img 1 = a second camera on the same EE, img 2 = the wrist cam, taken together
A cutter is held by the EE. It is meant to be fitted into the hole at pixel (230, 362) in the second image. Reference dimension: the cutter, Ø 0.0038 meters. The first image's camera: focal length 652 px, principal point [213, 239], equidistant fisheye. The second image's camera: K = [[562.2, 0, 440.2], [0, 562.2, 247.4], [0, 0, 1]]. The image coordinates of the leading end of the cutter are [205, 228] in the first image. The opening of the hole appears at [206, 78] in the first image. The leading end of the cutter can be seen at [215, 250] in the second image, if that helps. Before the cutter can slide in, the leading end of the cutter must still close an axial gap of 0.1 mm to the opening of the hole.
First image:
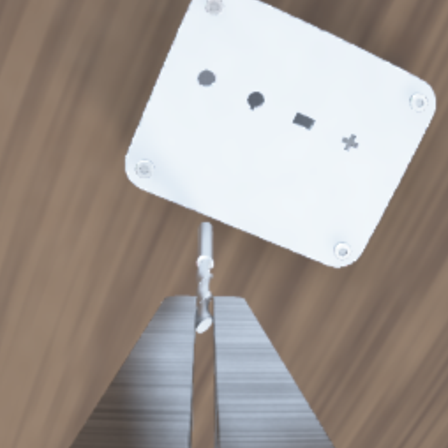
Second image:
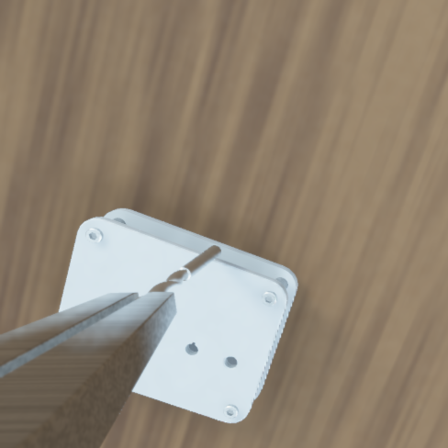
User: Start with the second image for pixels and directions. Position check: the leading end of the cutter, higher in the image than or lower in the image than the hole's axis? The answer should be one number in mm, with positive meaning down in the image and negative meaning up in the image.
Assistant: -38.3
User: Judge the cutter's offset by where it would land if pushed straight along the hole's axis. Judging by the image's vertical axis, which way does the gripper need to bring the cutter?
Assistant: Down
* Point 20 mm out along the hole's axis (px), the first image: [206, 89]
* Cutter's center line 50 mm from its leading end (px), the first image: [204, 320]
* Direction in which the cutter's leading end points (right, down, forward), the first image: [-0.01, -0.36, 0.93]
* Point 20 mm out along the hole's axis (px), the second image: [206, 394]
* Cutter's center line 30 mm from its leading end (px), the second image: [171, 282]
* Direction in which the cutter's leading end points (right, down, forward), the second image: [-0.01, -0.27, 0.96]
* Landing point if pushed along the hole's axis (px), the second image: [215, 250]
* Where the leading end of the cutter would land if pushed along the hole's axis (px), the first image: [205, 228]
